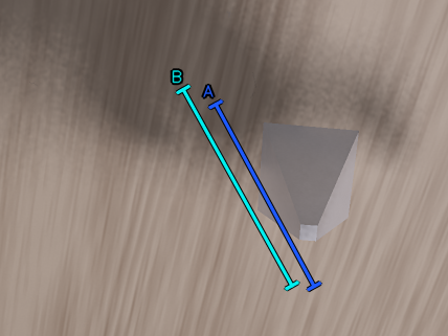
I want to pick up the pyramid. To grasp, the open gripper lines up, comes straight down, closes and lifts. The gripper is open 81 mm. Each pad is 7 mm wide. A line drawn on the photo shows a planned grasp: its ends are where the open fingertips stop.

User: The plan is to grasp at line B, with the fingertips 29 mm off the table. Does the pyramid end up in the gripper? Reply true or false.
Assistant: false
